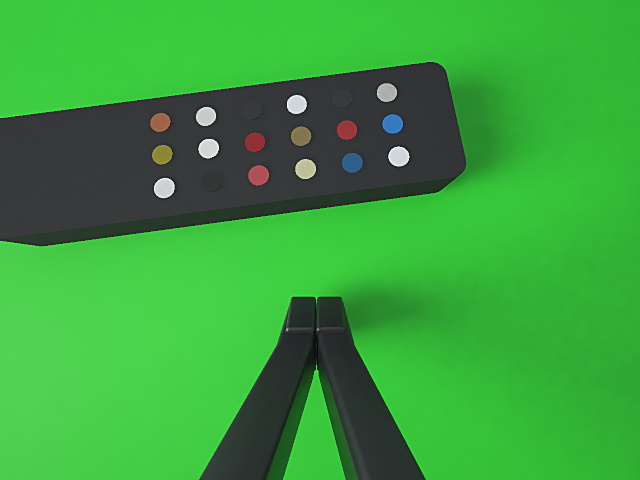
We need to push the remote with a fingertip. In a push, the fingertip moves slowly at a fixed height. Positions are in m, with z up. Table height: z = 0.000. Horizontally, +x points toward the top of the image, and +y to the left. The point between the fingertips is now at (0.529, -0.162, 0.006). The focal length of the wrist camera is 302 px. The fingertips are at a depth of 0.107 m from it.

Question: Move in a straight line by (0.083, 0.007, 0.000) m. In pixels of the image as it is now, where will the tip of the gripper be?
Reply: (298, 99)

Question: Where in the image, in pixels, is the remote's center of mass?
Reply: (228, 157)

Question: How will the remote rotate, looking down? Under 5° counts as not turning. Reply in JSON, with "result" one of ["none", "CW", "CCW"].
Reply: {"result": "CCW"}

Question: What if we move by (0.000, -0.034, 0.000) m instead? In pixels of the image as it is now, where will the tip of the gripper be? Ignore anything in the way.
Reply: (415, 316)
